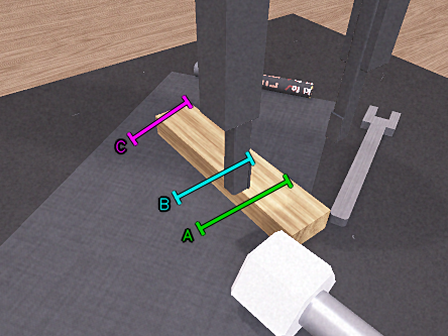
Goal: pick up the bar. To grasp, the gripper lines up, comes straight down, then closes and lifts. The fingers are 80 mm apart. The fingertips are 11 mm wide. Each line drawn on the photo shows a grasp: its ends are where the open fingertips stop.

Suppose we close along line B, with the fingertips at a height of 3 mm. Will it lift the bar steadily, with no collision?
Yes.
